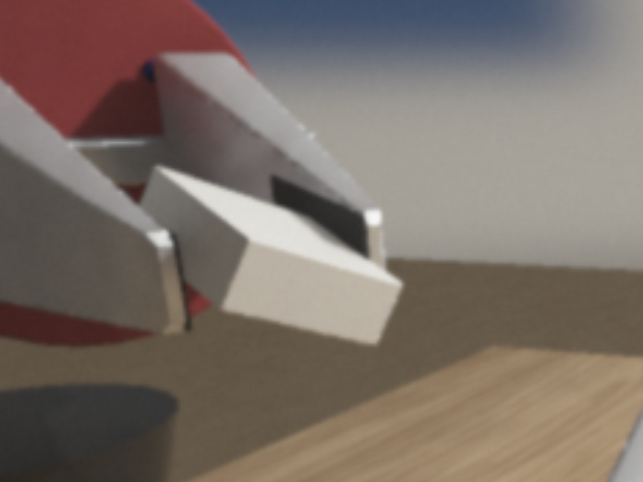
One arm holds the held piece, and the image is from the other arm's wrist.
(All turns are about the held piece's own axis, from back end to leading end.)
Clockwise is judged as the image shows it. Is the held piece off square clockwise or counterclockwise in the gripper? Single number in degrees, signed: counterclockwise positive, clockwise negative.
-25

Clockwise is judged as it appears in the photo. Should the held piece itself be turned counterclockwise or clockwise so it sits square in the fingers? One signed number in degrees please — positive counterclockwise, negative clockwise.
25

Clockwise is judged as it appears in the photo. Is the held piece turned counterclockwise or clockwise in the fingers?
Clockwise

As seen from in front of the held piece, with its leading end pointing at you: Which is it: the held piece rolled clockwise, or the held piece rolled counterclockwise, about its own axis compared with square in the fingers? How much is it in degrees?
Clockwise, 25°

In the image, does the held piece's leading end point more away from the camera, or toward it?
Toward
